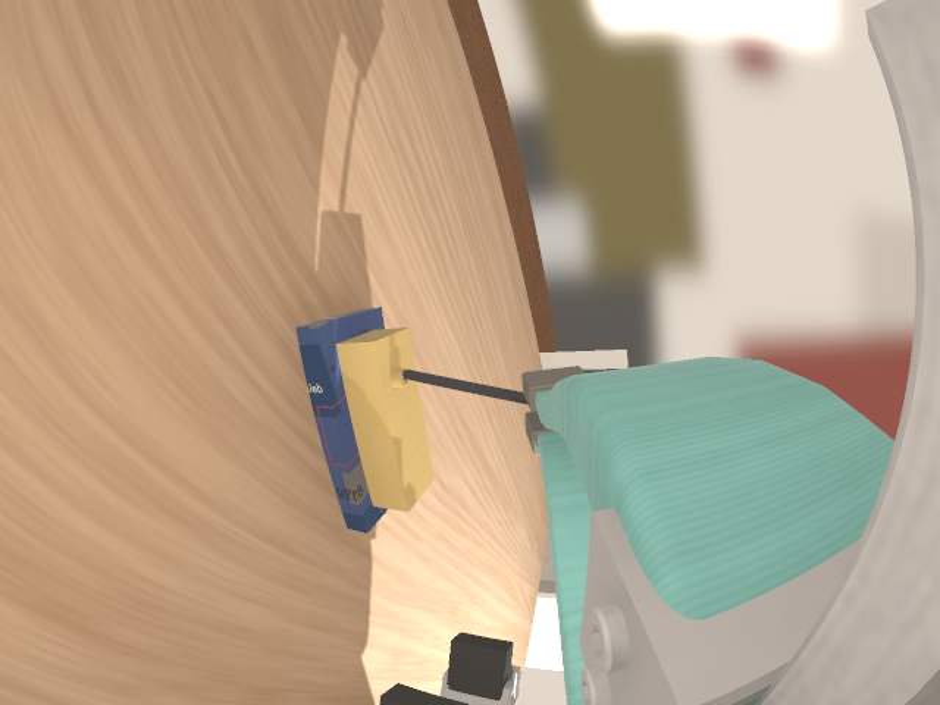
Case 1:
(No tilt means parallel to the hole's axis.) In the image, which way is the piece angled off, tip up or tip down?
Tip up
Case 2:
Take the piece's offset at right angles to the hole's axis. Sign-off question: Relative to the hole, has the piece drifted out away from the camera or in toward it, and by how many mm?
In toward the camera, 2.1 mm
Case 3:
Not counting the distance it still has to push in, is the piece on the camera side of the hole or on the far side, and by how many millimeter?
On the camera side, 2.1 mm.
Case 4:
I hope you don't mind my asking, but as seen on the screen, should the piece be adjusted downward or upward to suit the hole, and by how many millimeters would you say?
Downward, 1.6 mm
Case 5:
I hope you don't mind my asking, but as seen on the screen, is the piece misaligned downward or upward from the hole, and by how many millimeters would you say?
Upward, 1.6 mm
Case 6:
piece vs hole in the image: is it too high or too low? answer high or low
high
